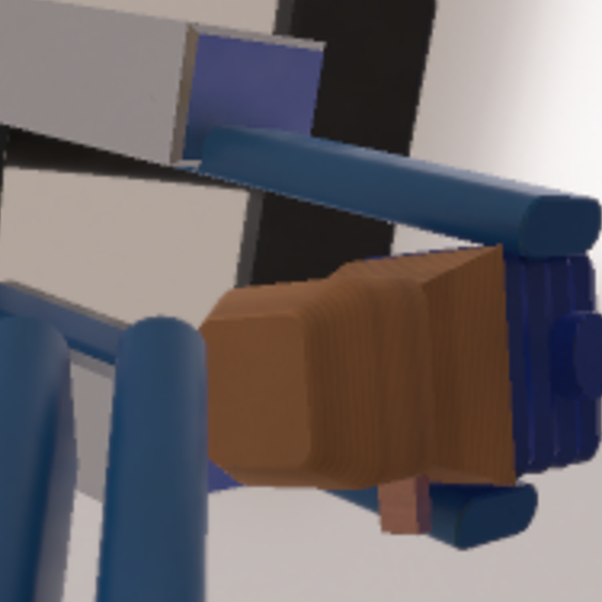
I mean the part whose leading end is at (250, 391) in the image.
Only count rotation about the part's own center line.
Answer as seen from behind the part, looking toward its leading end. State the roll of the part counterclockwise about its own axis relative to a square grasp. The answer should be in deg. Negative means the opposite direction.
-17.5

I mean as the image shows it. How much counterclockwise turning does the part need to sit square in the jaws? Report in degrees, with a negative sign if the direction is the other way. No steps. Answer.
-17.5

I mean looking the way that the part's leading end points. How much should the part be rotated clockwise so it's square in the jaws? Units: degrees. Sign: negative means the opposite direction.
-17.5

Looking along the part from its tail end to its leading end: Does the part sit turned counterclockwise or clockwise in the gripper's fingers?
Clockwise

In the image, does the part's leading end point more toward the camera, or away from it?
Toward
